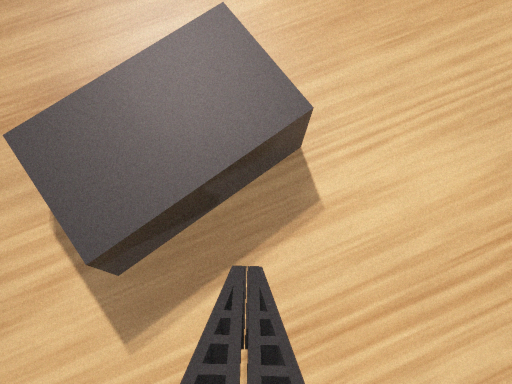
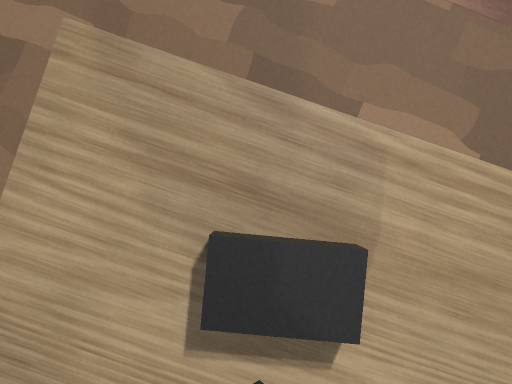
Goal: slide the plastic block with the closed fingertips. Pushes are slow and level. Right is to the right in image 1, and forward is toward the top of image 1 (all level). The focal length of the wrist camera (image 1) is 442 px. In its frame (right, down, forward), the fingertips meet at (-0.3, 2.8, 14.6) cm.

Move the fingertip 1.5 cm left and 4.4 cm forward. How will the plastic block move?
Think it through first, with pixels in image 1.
The push goes from (246, 275) to (205, 149).
In image 1, it goes mostly up.
The center of mass is at (169, 141). Projected to the push's height, it's at (164, 129).
The push's line passes right of the center of mass.
Pushing up, right of the center of mass, turns it counterclockwise.
Answer: It slides, and turns counterclockwise by about 10° (seen from above).

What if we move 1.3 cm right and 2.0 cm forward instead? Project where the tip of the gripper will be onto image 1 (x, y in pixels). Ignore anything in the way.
(284, 216)

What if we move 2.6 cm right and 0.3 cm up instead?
(328, 274)

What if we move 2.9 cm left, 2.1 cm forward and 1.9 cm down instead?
(169, 224)

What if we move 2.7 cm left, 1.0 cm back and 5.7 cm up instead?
(109, 299)
